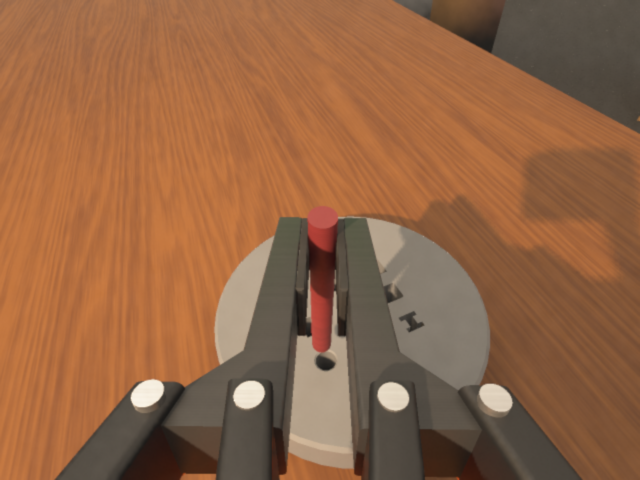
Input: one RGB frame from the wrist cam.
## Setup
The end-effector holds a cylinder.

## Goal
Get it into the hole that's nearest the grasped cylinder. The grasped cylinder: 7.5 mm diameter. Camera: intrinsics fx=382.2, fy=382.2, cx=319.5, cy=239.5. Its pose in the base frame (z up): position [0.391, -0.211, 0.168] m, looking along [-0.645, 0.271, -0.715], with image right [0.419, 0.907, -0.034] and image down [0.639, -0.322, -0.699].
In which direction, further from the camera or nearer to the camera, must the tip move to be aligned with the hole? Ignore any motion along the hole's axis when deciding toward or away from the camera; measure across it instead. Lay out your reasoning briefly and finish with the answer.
Tip at (321, 343), hole at (326, 360)
Gap along the axis ≈ 11.3 mm
Pushed straight in, it lands at (322, 357)
Its miss has a component of 3.0 px further from the camera
Scale that way ≈ 2.26 px/mm
Offset = 3.0 / 2.26 = 1.3 mm
Answer: Nearer

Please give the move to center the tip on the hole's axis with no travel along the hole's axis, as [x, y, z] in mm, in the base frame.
[1.7, 0.8, 0.0]

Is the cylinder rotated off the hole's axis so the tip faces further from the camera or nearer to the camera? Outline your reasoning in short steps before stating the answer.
If it were straight, the cylinder would be seen about 29° from end-on
It's seen about 24° from end-on
Its tail end leans 29 - 24 = 5° nearer to the camera, so its tip points further from the camera
Answer: Further

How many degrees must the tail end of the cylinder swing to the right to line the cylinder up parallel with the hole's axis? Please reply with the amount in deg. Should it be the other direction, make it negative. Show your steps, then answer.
Tip at (321, 343)
50 mm back along its center line: (322, 270)
If it were straight, that would be at (316, 258)
The difference has a component of 5.2 px to the right
At about 3.39 px/mm, that's 5.2 / 3.39 = 1.5 mm
Its tail end leans asin(1.5 / 50) = 2° that way, so its tip points to the left
Answer: -2

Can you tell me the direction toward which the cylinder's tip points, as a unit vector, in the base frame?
[-0.10, 0.01, -1.00]

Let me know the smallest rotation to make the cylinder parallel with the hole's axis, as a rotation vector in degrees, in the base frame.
[0, -5, 0]

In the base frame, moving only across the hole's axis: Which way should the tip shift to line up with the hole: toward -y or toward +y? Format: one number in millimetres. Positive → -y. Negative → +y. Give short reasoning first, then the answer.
Move to the right ≈ 1.4 mm, along [0.38, 0.93, 0.00]
Move further from the camera ≈ -1.3 mm, along [-0.93, 0.38, 0.00]
y: 1.4 × 0.93 + -1.3 × 0.38 = 0.8 mm
Answer: -0.8

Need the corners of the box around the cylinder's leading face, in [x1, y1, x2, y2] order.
[312, 334, 331, 352]

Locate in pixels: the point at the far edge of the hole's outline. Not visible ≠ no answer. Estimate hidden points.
(325, 350)

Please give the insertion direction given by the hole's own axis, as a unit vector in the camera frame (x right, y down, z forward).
[0.03, 0.70, 0.71]

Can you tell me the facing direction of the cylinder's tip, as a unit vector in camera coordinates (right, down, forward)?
[0.00, 0.63, 0.77]
